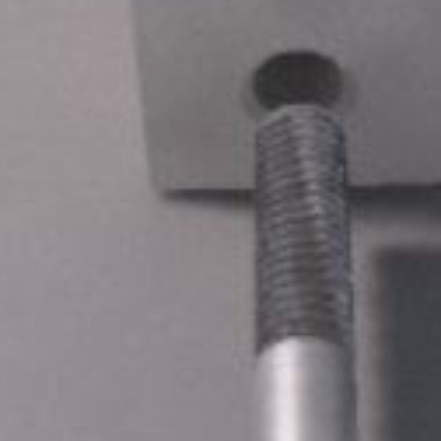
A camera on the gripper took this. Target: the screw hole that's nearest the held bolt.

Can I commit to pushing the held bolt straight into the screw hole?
Yes. It's lined up and straight, so slide it straight in.
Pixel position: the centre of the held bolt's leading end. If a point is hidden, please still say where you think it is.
(300, 134)
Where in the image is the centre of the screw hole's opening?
(298, 93)
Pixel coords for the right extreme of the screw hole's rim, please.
(345, 91)
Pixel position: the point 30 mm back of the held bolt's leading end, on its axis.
(304, 356)
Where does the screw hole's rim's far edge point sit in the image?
(299, 126)
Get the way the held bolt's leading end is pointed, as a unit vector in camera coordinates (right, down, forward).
[0.02, -0.63, 0.77]
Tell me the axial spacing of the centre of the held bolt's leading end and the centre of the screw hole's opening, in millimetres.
6.2 mm
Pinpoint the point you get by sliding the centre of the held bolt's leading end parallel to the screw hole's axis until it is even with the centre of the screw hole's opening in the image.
(299, 93)
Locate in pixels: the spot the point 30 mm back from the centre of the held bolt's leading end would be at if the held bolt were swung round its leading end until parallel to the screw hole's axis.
(305, 355)
